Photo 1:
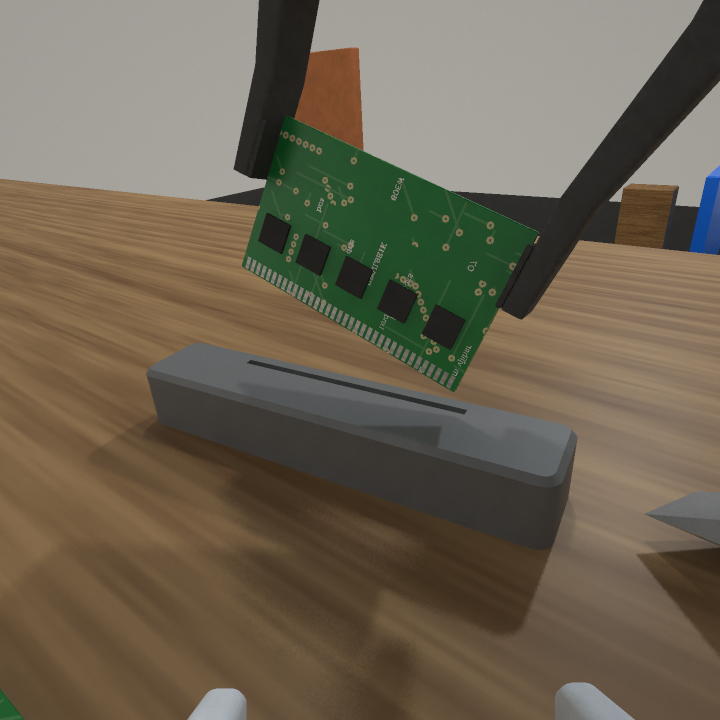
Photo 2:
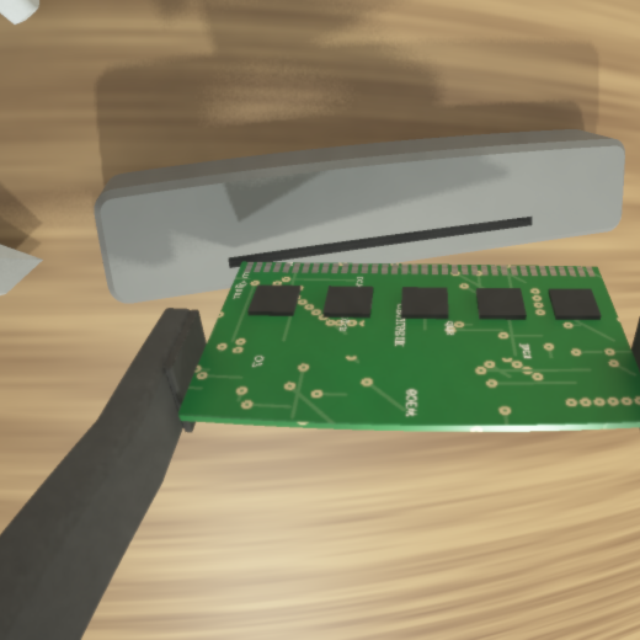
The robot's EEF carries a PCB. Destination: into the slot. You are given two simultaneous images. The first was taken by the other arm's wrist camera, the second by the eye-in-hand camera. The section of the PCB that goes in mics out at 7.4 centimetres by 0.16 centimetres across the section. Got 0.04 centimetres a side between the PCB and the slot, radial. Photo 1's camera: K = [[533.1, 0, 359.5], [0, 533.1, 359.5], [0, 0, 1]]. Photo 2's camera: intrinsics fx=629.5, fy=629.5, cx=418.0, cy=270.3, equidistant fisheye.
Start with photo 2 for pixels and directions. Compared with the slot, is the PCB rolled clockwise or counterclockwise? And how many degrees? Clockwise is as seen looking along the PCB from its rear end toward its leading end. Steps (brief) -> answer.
Across its leading end, its midline runs from [250, 264] to [589, 269]
Matched to the slot, that would run from [250, 264] to [589, 269]
So it's rolled about 0°
Final answer: 0°

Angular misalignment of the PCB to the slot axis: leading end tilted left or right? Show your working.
Leading end at [419, 266]
30 mm back along its center line: [418, 364]
If it were straight, that would be at [483, 325]
The difference has a component of 59.1 px left
At about 5.71 px/mm, that's 59.1 / 5.71 = 10.4 mm
Its rear end leans asin(10.4 / 30) = 20° that way, so its leading end points right
Final answer: right

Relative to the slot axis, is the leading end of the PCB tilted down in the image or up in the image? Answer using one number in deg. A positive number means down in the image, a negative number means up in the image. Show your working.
Leading end at [419, 266]
30 mm back along its center line: [418, 364]
If it were straight, that would be at [483, 325]
The difference has a component of 35.7 px down in the image
At about 5.44 px/mm, that's 35.7 / 5.44 = 6.6 mm
Its rear end leans asin(6.6 / 30) = 13° that way, so its leading end points up in the image
Final answer: -13

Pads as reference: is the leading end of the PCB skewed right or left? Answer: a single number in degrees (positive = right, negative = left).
0

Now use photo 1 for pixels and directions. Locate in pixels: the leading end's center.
[340, 324]

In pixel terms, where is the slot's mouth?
[345, 384]

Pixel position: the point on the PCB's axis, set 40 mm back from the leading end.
[395, 186]

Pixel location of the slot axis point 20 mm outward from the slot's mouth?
[340, 322]

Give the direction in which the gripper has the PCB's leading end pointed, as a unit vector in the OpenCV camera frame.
[-0.36, 0.84, 0.41]

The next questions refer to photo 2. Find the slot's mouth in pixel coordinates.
[390, 239]

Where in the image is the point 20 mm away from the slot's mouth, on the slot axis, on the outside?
[421, 267]

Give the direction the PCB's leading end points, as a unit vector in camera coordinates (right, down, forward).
[0.01, -0.54, 0.84]

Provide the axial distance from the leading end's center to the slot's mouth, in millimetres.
19.3 mm

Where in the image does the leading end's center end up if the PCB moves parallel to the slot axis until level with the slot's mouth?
[390, 240]

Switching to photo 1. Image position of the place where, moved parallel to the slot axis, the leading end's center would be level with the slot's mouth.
[345, 383]
